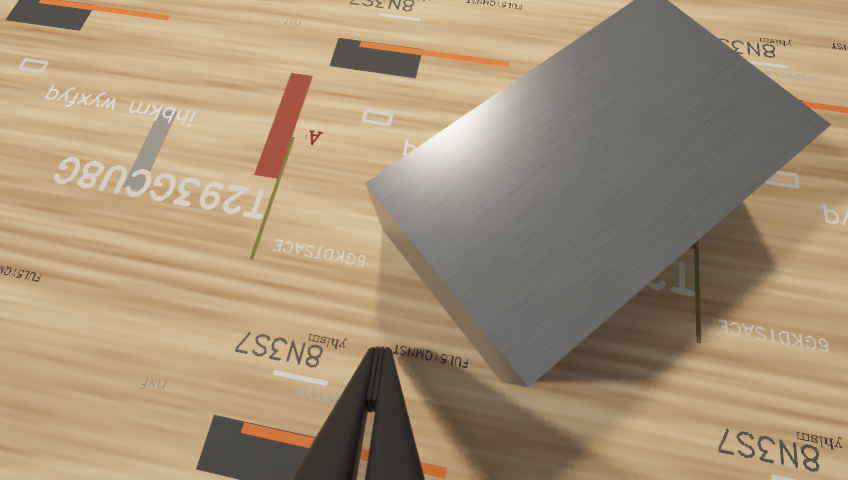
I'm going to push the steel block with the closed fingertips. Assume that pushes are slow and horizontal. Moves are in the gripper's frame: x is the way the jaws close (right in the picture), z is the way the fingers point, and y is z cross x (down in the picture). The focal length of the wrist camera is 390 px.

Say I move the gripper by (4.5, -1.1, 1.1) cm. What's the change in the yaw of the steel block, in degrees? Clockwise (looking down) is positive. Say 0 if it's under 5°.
-11
